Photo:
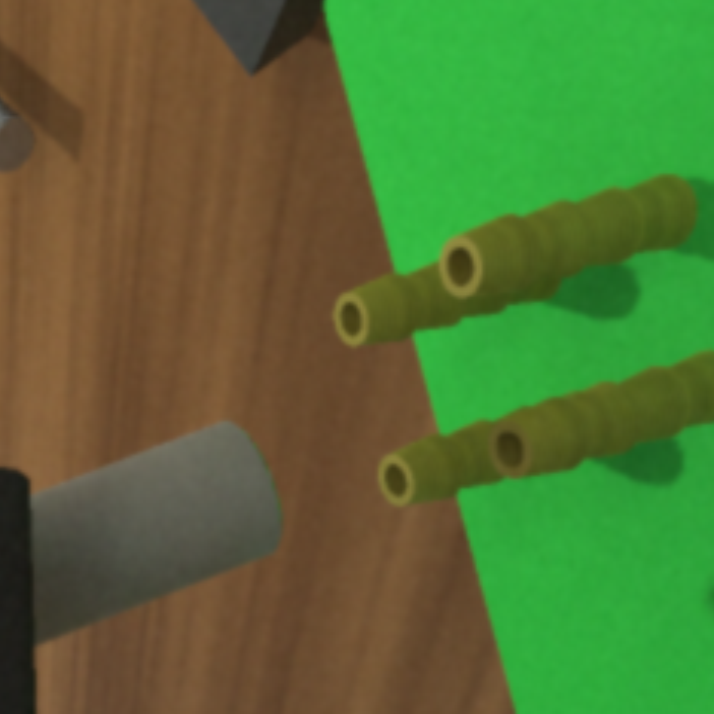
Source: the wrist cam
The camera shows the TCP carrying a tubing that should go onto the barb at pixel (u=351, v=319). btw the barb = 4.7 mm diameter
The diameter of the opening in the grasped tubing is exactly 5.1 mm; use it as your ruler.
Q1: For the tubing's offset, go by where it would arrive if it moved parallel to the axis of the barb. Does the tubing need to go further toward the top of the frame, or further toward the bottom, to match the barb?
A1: Further toward the top
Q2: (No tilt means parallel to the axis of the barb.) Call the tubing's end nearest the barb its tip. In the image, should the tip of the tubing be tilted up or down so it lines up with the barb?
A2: down
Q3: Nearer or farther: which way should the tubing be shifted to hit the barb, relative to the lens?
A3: Farther
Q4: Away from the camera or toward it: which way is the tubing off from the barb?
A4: toward
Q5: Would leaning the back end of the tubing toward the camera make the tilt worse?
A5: No
